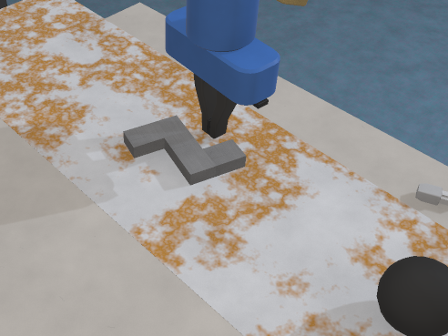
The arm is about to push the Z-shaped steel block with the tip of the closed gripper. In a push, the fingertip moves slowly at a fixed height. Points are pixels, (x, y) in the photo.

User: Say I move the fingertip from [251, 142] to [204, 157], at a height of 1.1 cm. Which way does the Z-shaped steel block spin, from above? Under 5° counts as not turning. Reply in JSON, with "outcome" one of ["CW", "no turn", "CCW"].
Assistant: {"outcome": "CW"}
